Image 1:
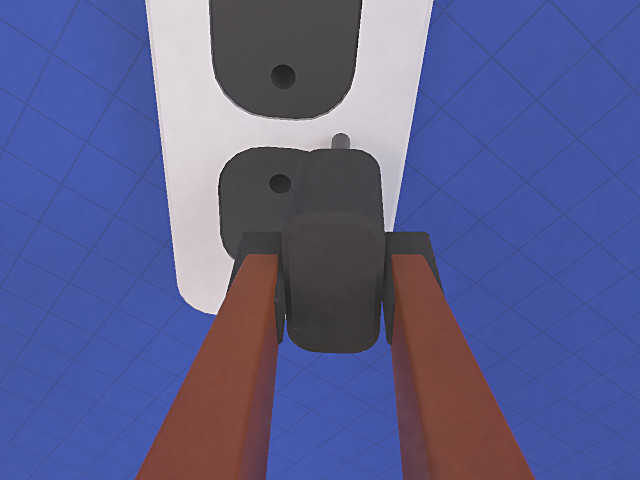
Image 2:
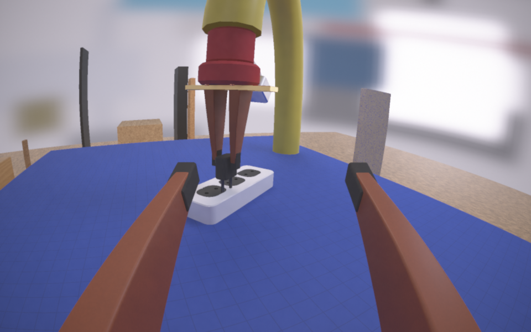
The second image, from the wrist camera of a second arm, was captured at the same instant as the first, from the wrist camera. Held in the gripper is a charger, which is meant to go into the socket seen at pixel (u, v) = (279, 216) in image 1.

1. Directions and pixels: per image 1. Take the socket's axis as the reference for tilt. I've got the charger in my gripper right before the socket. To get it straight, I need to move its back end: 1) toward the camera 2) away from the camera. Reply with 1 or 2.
2
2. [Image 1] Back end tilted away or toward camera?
toward
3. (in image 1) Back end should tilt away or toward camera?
away
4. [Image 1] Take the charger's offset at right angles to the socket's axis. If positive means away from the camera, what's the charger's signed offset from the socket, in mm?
-13.1 mm
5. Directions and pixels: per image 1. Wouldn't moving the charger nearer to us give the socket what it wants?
No
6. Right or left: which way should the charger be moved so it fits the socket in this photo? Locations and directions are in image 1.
left
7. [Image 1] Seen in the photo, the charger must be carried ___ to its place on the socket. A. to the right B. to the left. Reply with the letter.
B
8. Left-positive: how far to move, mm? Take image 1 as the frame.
14.6 mm
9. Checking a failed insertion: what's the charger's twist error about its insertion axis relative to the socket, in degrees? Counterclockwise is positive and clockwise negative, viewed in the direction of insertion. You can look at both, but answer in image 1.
5°
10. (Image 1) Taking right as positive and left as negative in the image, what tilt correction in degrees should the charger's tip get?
-2°
